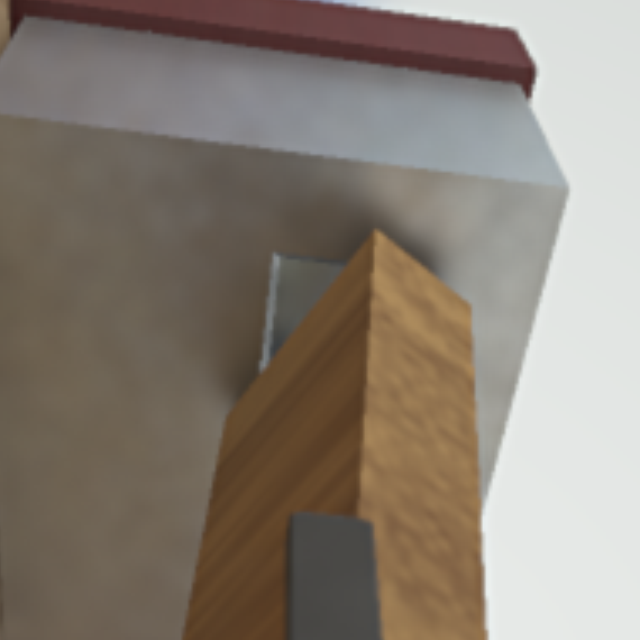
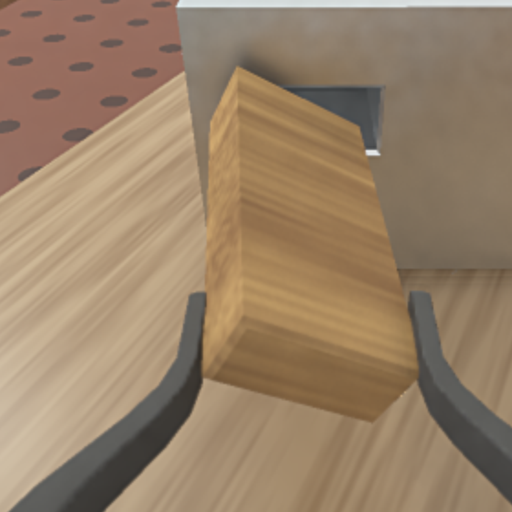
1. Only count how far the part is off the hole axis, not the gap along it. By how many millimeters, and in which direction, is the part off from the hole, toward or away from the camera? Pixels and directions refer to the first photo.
6.2 mm toward the camera
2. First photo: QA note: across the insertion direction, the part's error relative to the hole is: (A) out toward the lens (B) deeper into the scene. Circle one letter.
A
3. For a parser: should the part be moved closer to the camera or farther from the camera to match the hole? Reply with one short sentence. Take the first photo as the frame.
It should be moved farther from the camera.
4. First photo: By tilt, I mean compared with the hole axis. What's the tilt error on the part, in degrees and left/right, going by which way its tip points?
5° right
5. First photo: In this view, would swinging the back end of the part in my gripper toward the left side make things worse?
Yes
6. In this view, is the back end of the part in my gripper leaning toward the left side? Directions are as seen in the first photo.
Yes
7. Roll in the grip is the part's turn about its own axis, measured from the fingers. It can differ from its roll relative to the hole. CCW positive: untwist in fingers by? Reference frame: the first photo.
+30°
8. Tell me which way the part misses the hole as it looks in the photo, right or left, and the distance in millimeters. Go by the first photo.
Right, 2.8 millimeters
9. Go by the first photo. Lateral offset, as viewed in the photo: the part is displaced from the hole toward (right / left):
Right
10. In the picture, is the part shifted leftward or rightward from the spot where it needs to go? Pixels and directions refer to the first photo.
It's shifted rightward.
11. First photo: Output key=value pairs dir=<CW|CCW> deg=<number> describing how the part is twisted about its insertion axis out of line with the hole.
dir=CW deg=29
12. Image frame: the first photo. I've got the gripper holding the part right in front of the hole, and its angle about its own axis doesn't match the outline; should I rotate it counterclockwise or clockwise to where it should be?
Rotate it 29° counterclockwise.
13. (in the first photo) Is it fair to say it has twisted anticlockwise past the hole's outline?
No
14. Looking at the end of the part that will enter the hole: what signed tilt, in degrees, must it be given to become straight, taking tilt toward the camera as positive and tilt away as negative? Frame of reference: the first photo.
-4°
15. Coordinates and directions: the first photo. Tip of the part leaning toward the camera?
Yes
